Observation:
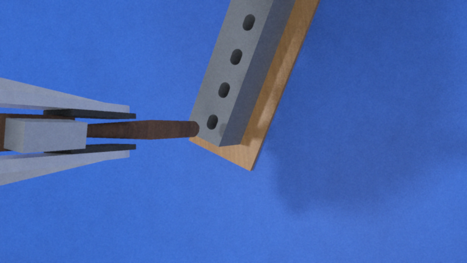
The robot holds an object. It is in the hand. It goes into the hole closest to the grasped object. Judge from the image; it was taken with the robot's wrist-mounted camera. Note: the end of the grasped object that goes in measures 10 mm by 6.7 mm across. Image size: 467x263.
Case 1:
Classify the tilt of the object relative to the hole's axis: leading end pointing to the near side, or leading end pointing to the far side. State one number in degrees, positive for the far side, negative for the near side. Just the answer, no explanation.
0
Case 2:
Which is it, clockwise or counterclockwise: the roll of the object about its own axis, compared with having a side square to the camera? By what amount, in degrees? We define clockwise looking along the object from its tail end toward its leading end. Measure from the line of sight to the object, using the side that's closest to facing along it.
9° clockwise
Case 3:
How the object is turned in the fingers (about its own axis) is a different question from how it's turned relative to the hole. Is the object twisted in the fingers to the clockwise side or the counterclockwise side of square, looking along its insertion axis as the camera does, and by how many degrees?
the clockwise side, 8 degrees
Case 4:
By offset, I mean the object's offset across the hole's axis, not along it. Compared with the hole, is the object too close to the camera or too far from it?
Too close
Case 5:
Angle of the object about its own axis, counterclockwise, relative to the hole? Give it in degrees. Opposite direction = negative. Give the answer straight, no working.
15
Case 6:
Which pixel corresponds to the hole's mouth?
(212, 122)
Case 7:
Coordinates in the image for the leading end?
(196, 129)
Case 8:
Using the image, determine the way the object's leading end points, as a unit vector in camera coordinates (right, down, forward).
[0.41, -0.02, 0.91]
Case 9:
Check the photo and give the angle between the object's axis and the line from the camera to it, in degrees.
31
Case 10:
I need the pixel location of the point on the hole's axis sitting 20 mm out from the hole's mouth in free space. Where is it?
(197, 121)
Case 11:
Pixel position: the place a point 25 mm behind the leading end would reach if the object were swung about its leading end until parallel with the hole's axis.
(173, 129)
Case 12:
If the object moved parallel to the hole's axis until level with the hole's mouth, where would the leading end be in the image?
(215, 129)
